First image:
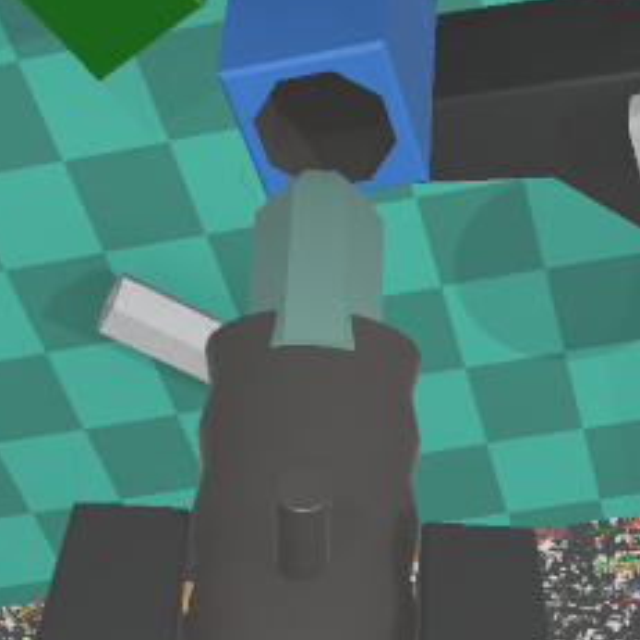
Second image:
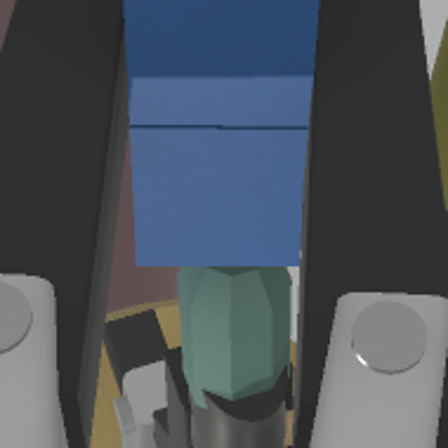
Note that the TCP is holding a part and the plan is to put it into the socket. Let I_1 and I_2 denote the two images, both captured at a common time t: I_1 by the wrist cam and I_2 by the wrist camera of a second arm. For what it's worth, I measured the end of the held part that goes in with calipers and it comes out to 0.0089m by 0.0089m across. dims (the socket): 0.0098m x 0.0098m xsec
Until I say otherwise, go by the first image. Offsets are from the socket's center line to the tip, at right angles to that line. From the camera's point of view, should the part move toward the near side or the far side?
Toward the near side.
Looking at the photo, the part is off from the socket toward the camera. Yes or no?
No
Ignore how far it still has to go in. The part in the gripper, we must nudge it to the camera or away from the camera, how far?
To the camera, 1 mm.
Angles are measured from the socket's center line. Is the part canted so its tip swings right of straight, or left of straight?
Left
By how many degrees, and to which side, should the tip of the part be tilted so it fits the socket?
2° to the right
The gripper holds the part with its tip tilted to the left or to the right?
The tip is tilted to the left.
